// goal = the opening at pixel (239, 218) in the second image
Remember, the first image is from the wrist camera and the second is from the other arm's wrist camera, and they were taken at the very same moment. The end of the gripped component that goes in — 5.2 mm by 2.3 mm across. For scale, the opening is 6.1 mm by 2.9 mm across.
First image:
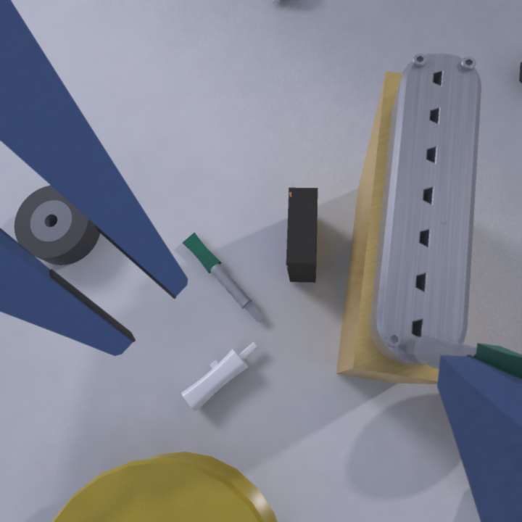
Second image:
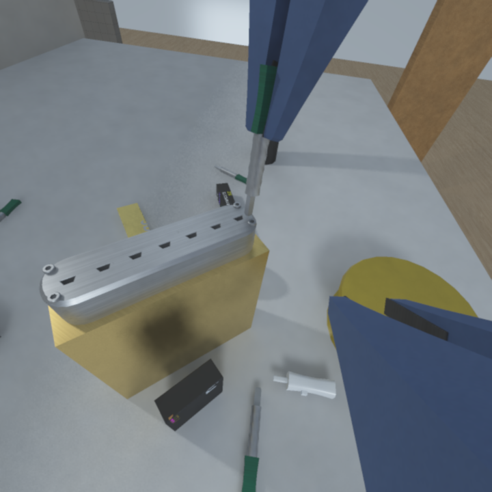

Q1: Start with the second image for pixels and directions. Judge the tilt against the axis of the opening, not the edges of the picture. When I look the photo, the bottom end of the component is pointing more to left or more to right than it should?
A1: left
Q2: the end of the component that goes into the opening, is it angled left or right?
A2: left
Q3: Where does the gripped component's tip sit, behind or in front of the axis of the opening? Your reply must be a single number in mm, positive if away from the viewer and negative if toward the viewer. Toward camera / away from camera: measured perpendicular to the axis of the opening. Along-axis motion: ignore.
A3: 1.6
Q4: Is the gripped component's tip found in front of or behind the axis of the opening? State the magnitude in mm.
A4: behind, 1.6 mm
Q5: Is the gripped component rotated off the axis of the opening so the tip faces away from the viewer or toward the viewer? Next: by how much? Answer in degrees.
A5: toward, 13°
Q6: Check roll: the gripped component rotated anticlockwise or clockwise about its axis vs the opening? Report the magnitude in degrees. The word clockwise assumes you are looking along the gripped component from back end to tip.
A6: anticlockwise, 1°
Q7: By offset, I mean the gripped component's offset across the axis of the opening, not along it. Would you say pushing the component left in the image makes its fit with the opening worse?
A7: No
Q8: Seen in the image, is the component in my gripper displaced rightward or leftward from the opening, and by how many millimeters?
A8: Rightward, 5.2 mm
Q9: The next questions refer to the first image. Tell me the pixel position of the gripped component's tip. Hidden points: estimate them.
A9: (410, 344)
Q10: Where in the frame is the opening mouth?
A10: (417, 328)
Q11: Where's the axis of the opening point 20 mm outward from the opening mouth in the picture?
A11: (433, 319)
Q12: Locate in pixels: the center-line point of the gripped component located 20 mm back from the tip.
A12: (437, 353)
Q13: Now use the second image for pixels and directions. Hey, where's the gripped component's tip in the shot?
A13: (248, 215)
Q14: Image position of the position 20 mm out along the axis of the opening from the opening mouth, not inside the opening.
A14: (241, 189)
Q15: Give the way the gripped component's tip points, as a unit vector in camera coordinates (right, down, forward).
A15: [-0.14, 0.80, 0.59]
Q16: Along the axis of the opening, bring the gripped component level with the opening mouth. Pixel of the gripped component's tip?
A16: (248, 217)
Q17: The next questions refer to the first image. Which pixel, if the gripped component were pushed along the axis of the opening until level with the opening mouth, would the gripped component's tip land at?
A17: (409, 344)
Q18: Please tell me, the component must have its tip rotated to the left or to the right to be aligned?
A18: To the right.
